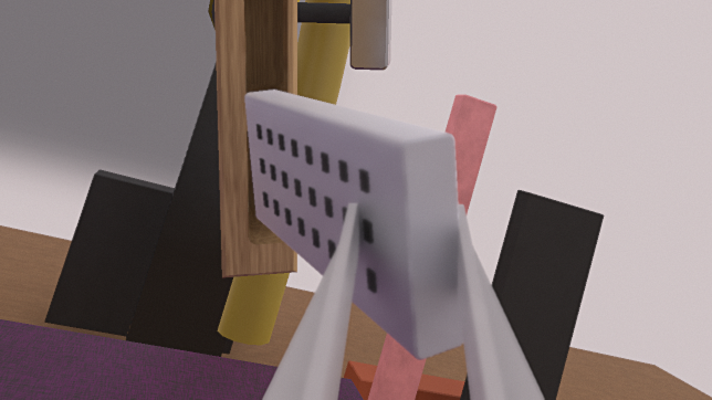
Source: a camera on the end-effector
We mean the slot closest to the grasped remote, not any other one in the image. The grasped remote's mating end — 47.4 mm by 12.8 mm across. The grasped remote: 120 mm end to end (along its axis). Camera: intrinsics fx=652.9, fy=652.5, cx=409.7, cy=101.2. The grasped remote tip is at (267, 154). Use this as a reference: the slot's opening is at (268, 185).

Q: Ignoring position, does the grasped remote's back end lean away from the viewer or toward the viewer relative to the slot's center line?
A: toward
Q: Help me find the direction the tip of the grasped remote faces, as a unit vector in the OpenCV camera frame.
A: [-0.48, -0.09, 0.87]
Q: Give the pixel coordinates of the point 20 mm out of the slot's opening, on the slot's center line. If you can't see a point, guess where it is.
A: (269, 203)
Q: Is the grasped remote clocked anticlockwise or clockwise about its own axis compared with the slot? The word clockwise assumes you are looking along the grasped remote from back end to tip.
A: anticlockwise
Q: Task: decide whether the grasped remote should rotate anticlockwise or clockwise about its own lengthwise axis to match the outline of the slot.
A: clockwise
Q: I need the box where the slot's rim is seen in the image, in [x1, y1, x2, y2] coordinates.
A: [246, 124, 288, 244]
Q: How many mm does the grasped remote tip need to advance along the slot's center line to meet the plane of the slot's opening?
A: 20 mm
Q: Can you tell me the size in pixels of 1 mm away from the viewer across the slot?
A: 2.3
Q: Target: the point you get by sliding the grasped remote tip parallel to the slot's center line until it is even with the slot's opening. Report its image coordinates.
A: (266, 139)
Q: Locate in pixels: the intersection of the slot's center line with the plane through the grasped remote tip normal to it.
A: (269, 203)
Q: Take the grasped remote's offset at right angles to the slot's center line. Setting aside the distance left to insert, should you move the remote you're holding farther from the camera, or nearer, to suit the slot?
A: Farther
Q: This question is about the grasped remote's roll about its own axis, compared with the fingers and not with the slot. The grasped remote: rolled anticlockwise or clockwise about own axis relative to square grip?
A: anticlockwise
